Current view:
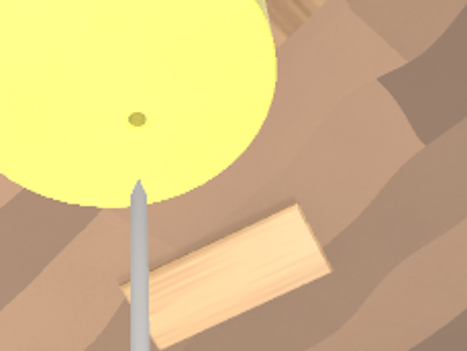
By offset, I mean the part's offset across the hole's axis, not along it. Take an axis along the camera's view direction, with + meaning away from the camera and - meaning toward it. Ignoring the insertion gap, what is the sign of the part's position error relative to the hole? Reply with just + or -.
-
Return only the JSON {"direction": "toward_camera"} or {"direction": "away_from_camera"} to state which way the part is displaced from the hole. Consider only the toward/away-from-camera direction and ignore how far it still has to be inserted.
{"direction": "toward_camera"}
